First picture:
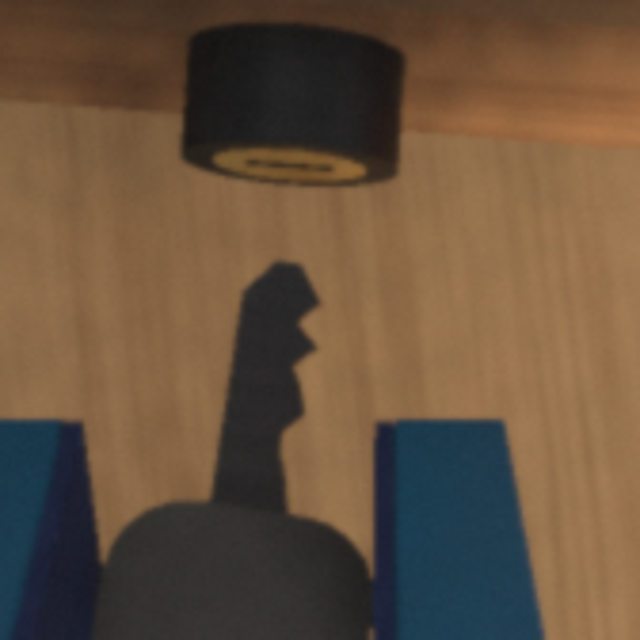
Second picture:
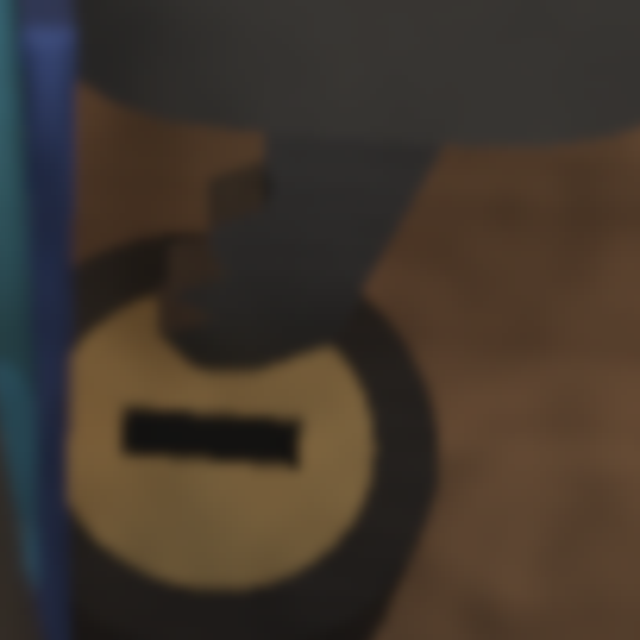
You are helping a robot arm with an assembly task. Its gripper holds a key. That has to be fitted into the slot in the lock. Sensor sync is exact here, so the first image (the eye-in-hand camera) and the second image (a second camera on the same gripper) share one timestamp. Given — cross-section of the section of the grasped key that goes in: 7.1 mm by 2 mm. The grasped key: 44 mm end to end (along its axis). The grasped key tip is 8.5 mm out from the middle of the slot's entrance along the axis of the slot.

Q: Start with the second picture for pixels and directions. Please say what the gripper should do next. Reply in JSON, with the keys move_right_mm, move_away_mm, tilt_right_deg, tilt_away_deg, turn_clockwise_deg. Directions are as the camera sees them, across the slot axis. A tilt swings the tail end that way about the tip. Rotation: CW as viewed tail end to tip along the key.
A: {"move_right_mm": 0.6, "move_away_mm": 0.1, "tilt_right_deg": -5, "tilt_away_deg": -1, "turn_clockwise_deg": 3}

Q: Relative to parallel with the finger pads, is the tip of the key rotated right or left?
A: Left
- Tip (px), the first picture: (289, 263)
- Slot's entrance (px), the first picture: (289, 165)
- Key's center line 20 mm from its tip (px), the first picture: (254, 495)
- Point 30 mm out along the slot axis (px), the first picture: (264, 514)
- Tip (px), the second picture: (222, 349)
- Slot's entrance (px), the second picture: (211, 437)
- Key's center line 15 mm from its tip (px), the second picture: (309, 179)
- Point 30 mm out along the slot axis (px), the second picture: (320, 93)
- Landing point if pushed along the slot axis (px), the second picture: (195, 435)
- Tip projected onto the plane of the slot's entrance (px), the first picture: (296, 165)

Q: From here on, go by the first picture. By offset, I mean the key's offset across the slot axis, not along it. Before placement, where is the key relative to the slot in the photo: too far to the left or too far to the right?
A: It's too far to the right.
